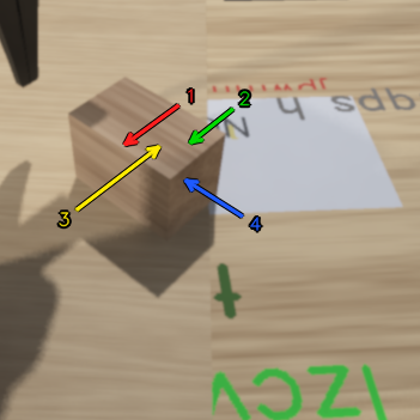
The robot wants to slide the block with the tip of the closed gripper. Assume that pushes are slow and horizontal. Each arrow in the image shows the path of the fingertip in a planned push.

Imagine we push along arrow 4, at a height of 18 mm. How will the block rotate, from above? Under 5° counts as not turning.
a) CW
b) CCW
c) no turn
c
